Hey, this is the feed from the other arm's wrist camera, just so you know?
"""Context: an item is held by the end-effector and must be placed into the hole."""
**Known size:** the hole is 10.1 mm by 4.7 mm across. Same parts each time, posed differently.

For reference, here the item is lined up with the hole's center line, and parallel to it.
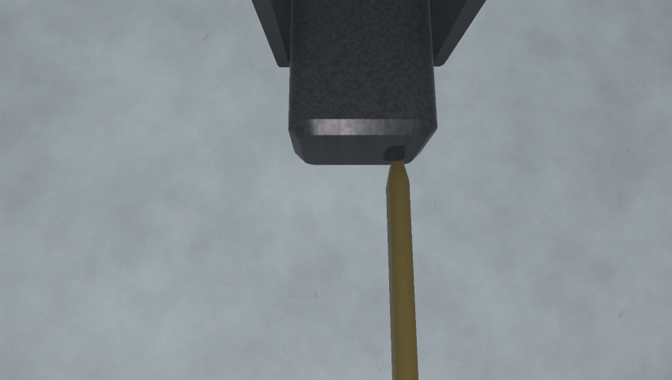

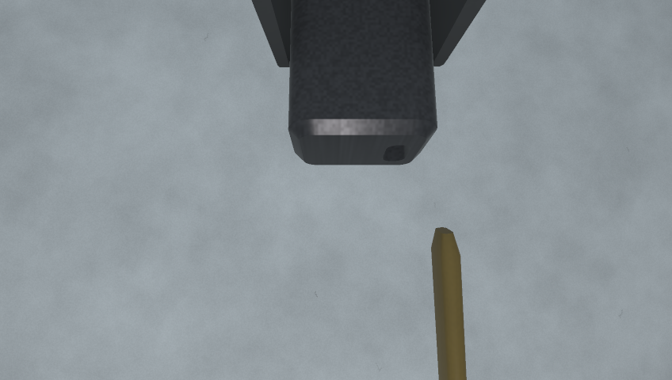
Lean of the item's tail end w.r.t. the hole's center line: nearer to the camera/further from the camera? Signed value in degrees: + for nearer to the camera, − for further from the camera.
-20
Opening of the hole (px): [395, 153]
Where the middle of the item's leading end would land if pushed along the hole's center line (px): [439, 152]
